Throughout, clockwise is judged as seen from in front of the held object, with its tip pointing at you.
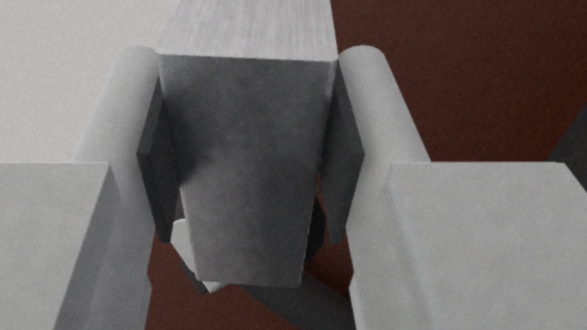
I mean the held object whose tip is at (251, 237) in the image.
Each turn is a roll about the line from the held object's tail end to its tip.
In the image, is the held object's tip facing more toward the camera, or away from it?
Away
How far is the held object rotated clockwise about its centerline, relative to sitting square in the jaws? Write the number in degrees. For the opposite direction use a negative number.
-4
